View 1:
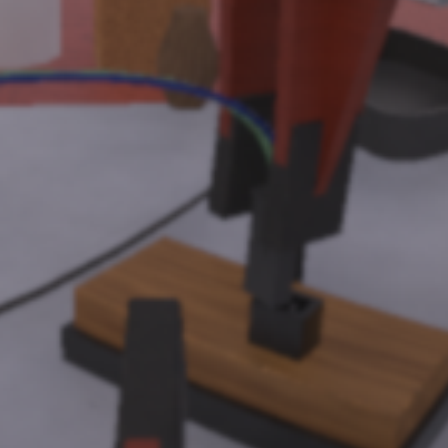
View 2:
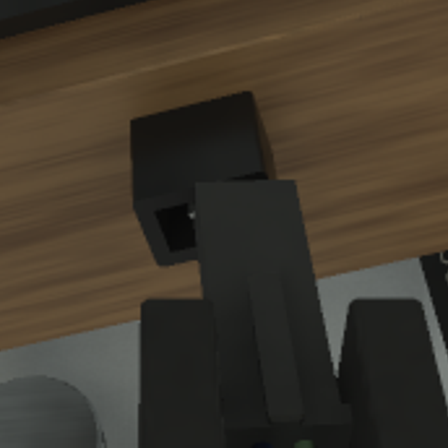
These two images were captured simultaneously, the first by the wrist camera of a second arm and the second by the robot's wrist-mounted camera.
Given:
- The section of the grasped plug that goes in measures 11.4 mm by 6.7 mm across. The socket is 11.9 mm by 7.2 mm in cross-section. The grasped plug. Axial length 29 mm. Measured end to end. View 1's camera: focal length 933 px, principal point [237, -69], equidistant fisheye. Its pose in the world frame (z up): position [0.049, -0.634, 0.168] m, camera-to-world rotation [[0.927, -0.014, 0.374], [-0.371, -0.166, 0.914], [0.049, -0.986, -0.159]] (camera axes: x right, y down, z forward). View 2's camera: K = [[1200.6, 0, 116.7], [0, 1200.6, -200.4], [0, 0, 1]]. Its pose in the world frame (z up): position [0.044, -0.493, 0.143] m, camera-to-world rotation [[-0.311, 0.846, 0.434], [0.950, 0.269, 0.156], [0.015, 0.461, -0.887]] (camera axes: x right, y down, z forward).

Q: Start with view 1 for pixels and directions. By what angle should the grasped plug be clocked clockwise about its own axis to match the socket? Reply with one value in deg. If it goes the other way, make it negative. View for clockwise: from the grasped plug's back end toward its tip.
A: -17
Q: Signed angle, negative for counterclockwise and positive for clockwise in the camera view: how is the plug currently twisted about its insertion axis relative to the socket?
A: 17°
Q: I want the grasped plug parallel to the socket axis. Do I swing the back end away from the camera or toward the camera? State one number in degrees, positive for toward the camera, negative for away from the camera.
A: +5
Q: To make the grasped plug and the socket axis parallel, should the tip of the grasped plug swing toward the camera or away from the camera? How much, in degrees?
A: away, 5°
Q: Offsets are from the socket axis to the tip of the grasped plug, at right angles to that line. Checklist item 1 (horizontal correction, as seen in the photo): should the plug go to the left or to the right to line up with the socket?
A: Right
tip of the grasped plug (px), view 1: [266, 296]
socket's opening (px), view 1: [287, 299]
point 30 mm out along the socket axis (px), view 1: [296, 196]
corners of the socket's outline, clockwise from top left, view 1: [260, 298], [274, 287], [314, 300], [300, 312]
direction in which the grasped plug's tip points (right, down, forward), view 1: [-0.11, 0.99, 0.07]
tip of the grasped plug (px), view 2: [243, 198]
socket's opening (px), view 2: [210, 220]
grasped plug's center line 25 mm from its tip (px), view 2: [276, 406]
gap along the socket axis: 0.6 mm
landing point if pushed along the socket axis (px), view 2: [242, 194]
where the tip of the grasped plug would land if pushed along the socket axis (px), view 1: [265, 298]
